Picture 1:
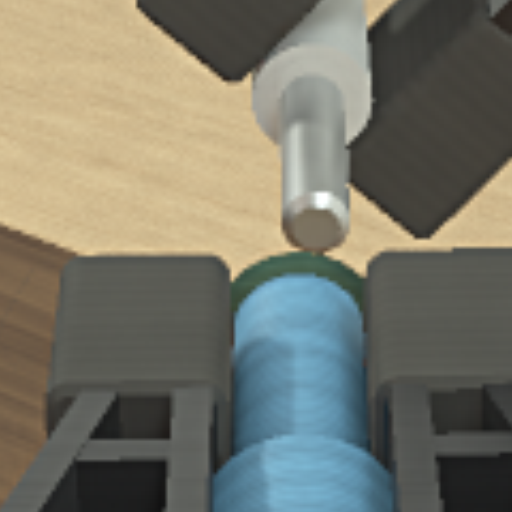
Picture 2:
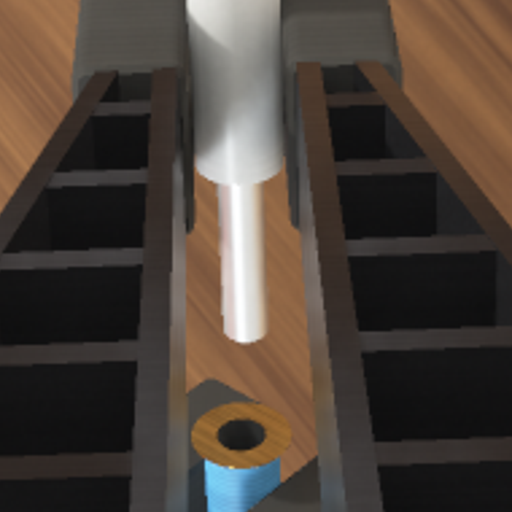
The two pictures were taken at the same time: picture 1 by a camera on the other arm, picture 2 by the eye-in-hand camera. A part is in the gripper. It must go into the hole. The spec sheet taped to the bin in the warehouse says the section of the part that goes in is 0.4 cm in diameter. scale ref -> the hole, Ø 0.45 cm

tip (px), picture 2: (246, 333)
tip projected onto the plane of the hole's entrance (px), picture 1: (319, 327)
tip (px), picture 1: (316, 227)
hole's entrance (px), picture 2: (241, 435)
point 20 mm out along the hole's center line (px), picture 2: (234, 255)
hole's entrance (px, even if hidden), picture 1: (298, 328)
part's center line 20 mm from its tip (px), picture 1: (311, 87)
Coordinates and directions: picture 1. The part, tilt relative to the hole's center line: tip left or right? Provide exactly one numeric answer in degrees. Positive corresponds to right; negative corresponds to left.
0
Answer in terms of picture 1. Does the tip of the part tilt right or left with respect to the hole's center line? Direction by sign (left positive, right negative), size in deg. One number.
0
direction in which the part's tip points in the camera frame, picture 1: [-0.01, 0.47, -0.88]
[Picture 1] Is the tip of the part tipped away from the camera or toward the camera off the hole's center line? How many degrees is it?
0 degrees
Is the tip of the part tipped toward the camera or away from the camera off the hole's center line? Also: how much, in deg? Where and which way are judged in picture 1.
0 degrees
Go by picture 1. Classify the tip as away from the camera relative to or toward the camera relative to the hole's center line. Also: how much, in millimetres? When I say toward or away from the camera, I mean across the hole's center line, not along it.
0.0 mm
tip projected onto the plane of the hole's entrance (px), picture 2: (250, 440)
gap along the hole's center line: 12.1 mm
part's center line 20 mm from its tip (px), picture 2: (238, 140)
